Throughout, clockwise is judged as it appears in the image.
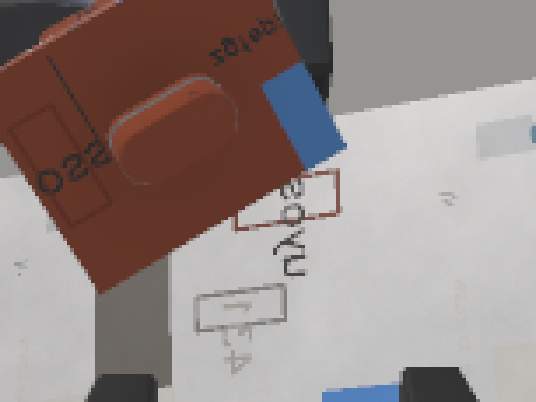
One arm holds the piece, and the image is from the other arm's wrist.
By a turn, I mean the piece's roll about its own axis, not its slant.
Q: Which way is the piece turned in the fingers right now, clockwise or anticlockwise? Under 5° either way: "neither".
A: Anticlockwise
